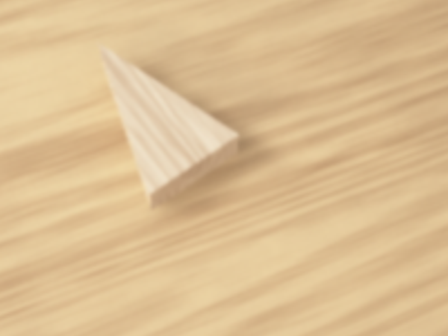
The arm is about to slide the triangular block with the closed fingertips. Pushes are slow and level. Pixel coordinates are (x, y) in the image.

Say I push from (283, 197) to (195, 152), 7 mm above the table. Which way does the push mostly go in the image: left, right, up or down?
left

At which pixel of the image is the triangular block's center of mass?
(161, 131)

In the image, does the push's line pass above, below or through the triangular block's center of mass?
Through it

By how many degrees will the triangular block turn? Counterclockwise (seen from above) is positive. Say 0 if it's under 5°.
0
